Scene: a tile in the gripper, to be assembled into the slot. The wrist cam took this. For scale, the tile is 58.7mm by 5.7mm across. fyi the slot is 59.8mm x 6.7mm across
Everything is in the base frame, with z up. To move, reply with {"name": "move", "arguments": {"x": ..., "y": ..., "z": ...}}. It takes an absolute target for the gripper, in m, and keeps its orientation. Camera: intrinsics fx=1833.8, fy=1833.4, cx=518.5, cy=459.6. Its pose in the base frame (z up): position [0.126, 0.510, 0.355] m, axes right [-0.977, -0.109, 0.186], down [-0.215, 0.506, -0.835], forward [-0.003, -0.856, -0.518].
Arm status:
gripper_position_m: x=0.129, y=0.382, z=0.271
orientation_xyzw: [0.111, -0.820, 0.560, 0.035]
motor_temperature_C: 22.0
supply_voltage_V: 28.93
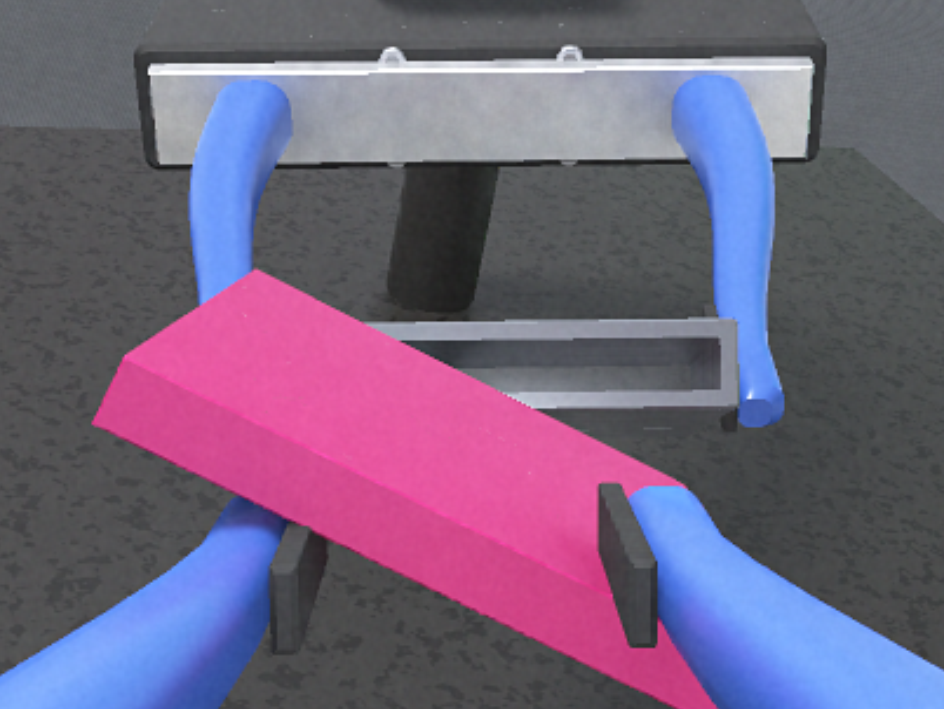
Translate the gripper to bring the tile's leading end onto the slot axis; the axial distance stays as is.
{"name": "move", "arguments": {"x": 0.127, "y": 0.379, "z": 0.275}}
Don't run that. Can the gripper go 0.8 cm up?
{"name": "move", "arguments": {"x": 0.129, "y": 0.382, "z": 0.279}}
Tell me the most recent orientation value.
[0.111, -0.820, 0.560, 0.035]
